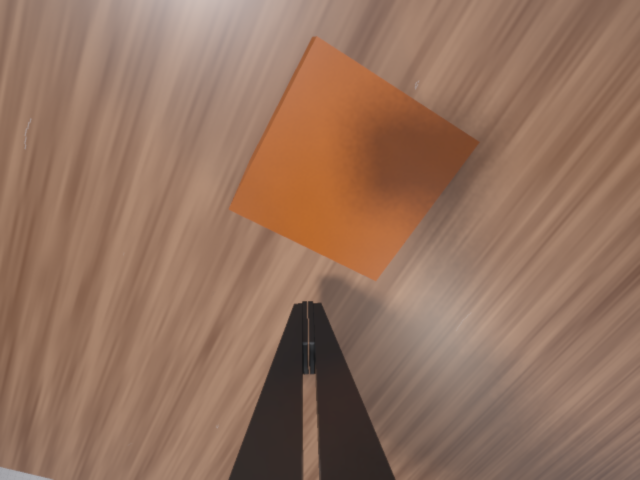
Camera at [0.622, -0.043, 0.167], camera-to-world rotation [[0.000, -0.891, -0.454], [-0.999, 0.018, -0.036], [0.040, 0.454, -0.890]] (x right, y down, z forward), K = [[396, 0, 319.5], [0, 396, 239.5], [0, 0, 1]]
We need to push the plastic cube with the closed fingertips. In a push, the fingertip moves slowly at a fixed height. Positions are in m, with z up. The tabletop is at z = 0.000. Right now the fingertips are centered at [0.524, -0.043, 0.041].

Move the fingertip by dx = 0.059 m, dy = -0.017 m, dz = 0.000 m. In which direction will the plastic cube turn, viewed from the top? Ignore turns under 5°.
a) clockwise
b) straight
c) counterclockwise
c

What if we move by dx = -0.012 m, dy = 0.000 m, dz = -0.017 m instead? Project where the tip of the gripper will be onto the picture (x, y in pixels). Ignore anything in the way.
[307, 312]

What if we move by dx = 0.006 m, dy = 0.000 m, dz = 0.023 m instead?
[308, 344]

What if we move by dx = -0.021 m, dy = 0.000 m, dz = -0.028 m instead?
[307, 313]

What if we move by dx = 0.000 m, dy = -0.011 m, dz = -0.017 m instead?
[331, 290]

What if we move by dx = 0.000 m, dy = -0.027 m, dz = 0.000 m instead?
[375, 313]

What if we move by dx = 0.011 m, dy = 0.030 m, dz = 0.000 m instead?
[229, 294]

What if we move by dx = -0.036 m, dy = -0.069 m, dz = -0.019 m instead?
[450, 347]
